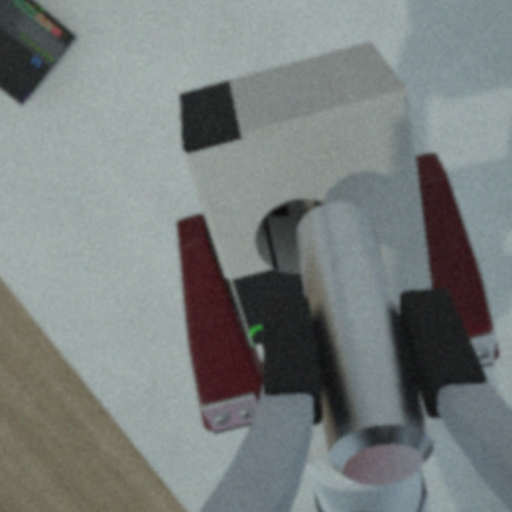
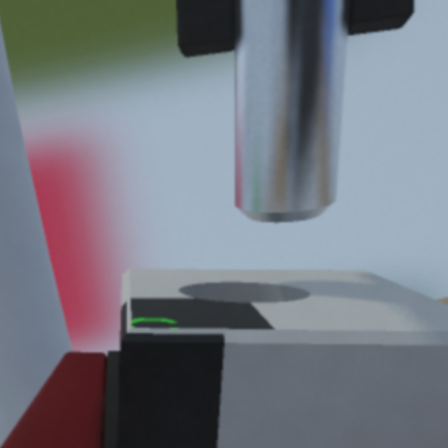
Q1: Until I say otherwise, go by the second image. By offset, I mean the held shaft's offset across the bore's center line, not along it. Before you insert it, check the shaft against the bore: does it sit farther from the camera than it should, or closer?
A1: Farther
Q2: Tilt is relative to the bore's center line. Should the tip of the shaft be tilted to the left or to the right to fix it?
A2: The tip should be tilted to the left.
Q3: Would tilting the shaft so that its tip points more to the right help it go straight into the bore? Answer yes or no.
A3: no
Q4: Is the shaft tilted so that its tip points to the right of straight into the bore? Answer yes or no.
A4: yes
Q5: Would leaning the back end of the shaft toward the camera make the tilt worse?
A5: Yes
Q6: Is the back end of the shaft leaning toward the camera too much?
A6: Yes
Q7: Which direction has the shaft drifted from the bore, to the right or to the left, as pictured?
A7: It has drifted to the right.
